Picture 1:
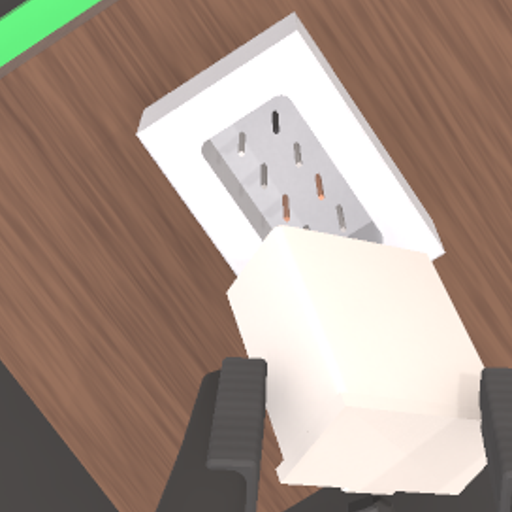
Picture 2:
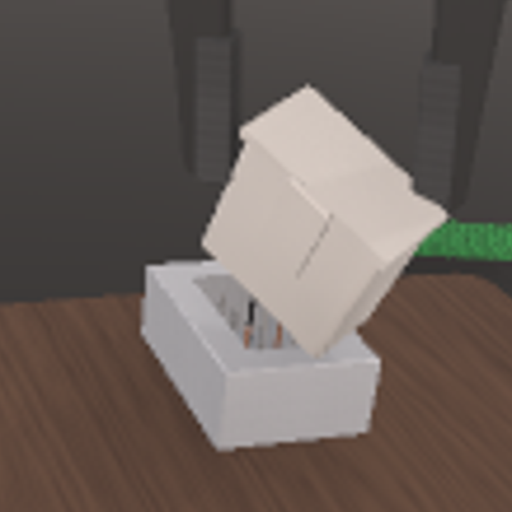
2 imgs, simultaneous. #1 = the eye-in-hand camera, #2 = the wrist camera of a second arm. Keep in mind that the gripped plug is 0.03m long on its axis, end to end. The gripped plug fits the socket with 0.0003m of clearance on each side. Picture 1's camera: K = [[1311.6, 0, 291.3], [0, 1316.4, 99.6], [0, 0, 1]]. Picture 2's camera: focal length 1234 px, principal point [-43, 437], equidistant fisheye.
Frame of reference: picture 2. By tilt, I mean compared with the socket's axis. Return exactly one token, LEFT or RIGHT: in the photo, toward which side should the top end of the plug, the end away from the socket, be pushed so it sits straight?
LEFT

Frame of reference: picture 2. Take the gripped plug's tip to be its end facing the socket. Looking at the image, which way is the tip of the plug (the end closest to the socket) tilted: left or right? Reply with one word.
left

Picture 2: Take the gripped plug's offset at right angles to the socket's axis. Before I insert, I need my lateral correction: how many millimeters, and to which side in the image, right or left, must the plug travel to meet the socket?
4 mm, left

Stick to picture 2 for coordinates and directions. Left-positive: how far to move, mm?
4 mm

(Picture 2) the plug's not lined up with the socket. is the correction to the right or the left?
to the left

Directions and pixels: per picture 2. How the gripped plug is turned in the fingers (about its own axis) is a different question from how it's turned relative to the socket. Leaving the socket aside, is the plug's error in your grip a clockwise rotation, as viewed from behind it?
Yes

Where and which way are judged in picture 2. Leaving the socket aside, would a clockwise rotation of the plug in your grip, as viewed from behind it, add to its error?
Yes

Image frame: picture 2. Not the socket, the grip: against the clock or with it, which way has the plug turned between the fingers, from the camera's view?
with

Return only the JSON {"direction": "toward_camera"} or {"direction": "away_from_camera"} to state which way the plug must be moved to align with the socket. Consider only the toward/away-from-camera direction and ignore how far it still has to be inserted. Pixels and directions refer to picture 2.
{"direction": "away_from_camera"}

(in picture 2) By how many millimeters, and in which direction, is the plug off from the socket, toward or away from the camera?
8 mm toward the camera

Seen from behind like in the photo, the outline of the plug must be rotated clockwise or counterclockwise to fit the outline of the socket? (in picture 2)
clockwise

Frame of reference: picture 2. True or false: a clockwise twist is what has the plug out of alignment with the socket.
False

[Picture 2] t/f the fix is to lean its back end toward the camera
false

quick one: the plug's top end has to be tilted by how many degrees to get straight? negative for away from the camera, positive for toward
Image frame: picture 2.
-30°
